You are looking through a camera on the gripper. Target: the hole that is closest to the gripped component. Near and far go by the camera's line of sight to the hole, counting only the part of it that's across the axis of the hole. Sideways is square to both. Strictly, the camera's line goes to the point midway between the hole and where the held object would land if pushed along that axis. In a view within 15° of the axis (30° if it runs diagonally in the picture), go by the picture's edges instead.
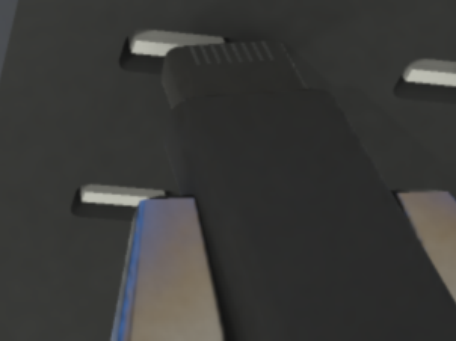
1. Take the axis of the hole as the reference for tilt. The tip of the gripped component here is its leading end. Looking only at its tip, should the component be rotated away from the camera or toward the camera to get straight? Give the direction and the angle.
Away from the camera, 1.8°

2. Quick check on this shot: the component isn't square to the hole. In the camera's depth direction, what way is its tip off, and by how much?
Toward the camera, 1.8°

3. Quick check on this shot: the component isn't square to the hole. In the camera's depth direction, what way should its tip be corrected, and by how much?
Away from the camera, 1.8°

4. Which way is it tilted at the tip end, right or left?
left

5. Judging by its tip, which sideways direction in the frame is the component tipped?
Left

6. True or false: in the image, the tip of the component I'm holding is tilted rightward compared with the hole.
False

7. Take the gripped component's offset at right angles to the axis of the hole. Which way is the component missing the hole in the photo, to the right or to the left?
It's missing it to the right.

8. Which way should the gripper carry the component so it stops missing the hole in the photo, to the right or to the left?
It should carry it to the left.

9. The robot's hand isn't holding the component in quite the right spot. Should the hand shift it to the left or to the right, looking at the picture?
It should shift it to the left.

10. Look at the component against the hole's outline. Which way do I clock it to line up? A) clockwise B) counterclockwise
A

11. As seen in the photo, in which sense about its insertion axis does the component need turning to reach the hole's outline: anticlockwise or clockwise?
clockwise
